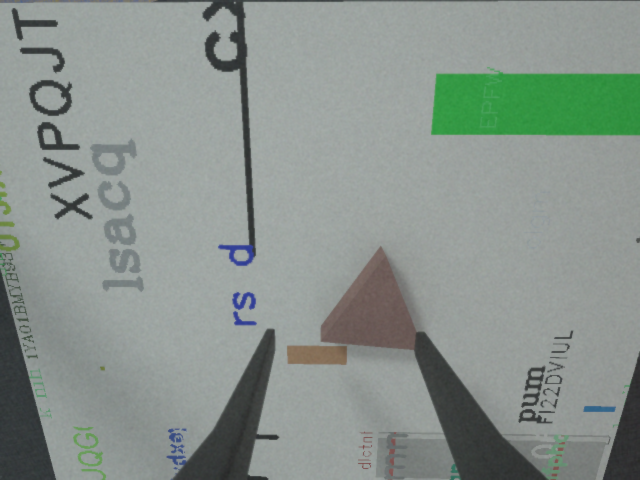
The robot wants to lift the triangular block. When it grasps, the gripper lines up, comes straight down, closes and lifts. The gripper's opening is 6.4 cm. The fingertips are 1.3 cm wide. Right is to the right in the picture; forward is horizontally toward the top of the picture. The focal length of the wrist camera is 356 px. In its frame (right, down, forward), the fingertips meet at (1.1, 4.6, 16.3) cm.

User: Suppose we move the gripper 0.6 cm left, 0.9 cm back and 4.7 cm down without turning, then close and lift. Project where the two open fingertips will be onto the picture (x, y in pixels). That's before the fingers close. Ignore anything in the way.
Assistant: (277, 308) and (385, 310)

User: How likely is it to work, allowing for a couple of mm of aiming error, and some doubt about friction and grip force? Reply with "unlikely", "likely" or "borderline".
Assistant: unlikely

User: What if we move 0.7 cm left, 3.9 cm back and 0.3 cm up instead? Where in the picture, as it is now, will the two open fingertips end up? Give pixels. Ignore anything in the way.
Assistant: (261, 412) and (394, 415)
